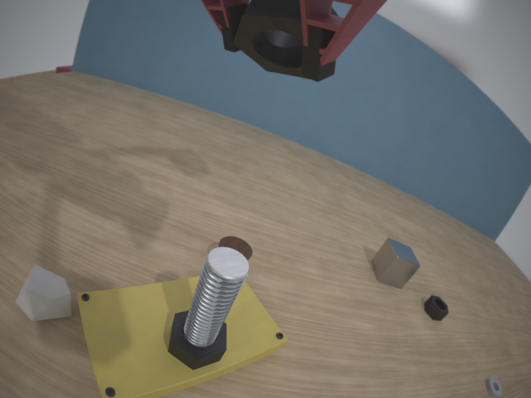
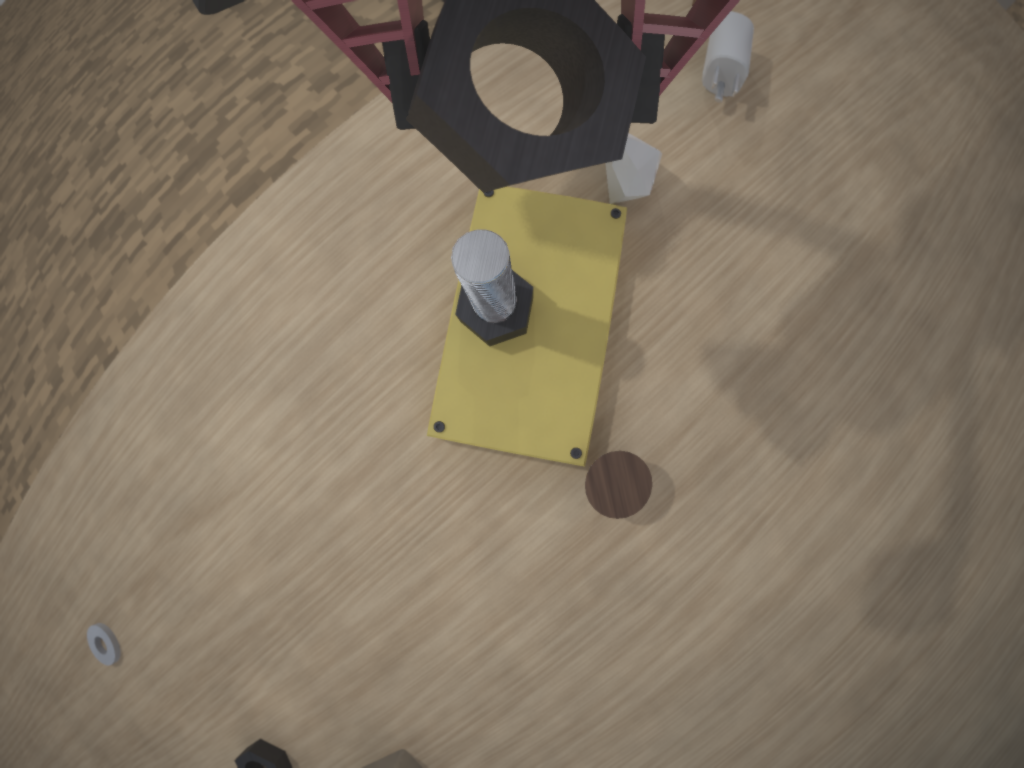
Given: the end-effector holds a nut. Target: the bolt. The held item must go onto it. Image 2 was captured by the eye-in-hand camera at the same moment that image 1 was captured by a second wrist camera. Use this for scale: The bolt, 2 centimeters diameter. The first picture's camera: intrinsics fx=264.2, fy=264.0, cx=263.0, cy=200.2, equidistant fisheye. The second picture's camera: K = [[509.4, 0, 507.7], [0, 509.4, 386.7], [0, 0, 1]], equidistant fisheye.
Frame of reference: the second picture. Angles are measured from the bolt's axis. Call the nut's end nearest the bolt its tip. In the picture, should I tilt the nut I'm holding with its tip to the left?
No
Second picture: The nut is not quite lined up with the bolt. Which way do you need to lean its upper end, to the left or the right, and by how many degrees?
To the left, 14°
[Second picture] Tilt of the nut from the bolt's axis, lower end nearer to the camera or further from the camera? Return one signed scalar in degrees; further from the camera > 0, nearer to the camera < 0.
+26
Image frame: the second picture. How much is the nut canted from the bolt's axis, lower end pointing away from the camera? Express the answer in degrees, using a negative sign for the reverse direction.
+26
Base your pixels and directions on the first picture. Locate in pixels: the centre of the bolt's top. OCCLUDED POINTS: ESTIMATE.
(228, 261)
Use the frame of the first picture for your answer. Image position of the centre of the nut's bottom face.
(280, 50)
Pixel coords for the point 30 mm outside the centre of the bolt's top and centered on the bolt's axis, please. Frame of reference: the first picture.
(252, 204)
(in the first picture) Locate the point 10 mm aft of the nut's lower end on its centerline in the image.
(289, 29)
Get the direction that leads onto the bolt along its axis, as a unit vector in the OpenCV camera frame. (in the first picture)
[-0.36, 0.82, 0.44]
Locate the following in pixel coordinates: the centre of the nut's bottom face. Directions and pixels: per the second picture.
(508, 96)
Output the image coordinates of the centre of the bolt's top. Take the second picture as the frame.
(479, 255)
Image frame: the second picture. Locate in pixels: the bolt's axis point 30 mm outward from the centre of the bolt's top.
(468, 219)
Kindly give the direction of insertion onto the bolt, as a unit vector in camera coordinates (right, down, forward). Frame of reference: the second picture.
[0.05, 0.08, 1.00]
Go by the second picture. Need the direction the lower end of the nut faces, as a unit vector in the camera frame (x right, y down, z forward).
[-0.28, -0.29, 0.91]
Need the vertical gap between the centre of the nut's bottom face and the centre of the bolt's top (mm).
83.9
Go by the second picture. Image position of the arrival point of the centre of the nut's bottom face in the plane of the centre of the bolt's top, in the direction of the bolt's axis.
(521, 252)
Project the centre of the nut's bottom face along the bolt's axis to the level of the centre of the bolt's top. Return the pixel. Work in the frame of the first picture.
(208, 241)
